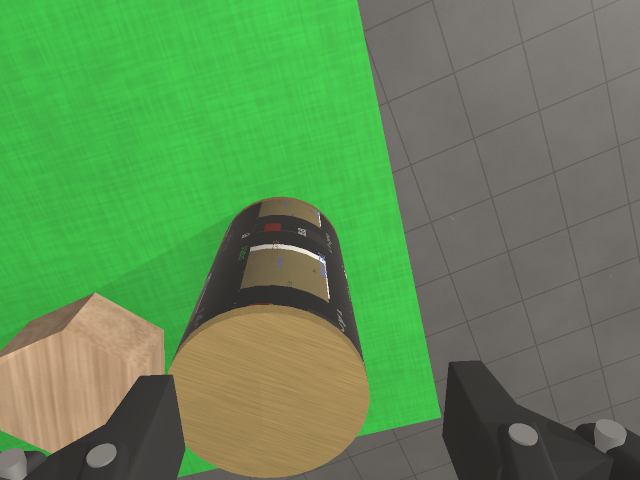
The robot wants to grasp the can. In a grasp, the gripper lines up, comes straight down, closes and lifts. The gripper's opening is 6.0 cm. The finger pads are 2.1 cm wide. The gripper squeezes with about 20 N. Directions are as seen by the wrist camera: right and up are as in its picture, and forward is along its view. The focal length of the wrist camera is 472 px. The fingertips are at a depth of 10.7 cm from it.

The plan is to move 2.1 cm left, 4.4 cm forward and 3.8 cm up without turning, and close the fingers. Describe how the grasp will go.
The fingers miss it, and close on air.

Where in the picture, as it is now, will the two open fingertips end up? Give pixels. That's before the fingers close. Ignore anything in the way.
(154, 242) and (343, 235)

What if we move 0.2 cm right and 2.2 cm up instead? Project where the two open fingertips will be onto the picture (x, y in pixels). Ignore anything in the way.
(187, 316) and (452, 305)

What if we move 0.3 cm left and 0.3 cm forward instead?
(171, 408) and (429, 396)
